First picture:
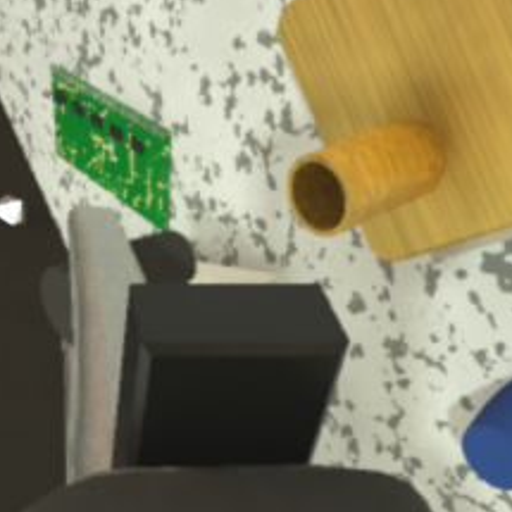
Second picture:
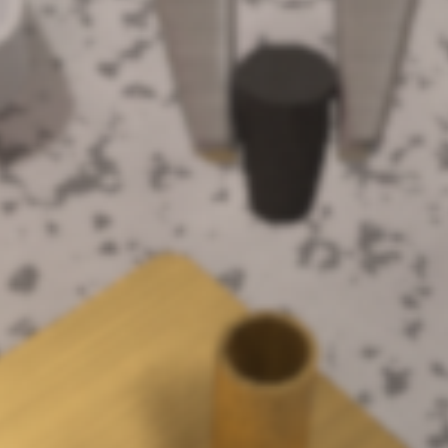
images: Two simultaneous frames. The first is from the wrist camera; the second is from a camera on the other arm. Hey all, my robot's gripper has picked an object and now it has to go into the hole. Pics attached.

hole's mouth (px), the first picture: (317, 196)
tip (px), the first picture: (177, 256)
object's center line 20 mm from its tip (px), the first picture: (85, 299)
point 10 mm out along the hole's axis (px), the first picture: (279, 212)
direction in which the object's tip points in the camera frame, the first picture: [0.78, -0.38, 0.50]
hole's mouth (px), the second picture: (267, 350)
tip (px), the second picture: (281, 203)
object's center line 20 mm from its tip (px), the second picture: (286, 94)
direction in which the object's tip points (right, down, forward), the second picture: [-0.02, 0.76, 0.65]
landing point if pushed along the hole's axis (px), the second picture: (268, 349)
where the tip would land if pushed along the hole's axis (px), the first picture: (318, 197)

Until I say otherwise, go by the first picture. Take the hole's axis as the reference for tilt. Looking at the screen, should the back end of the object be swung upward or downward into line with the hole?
upward

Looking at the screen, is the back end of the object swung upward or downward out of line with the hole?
downward

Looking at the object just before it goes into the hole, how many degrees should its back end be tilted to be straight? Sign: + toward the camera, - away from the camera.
-5°
